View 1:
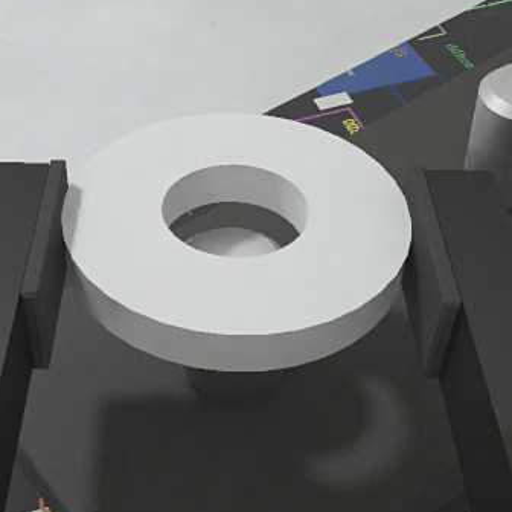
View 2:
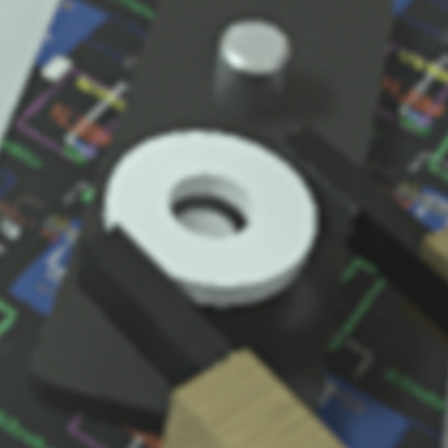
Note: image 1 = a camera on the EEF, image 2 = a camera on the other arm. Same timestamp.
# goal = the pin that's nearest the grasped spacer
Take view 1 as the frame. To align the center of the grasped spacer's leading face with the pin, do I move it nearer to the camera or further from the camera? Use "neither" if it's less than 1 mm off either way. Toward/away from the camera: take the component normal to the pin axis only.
neither

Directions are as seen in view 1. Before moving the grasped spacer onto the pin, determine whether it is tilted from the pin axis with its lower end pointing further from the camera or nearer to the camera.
nearer

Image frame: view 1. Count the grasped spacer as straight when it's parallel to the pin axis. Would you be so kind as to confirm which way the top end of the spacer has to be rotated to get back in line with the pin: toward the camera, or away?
Toward

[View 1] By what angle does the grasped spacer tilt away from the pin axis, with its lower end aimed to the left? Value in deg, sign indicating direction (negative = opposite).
5

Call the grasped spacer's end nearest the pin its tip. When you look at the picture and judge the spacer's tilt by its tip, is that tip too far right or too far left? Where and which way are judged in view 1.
The tip is too far left.

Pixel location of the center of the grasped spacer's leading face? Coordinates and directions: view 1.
[233, 245]

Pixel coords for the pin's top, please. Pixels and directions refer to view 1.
[227, 262]

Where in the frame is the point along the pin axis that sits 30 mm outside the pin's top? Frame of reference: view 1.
[217, 86]

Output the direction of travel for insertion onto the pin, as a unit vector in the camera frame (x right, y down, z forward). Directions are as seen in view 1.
[0.09, 0.70, 0.71]

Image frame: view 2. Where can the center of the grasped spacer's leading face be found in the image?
[206, 225]

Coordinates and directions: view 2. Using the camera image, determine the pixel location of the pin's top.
[202, 235]

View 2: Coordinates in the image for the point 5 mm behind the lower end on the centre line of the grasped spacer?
[210, 210]

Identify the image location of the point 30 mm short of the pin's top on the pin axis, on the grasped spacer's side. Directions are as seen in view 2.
[218, 152]

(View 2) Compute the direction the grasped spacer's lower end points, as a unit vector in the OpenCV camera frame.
[-0.07, 0.70, 0.71]

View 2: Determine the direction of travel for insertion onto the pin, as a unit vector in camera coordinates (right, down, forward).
[-0.03, 0.65, 0.76]

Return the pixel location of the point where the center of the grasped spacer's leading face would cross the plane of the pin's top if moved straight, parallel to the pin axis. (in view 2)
[205, 233]

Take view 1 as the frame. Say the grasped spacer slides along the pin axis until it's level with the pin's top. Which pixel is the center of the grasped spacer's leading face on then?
[233, 262]
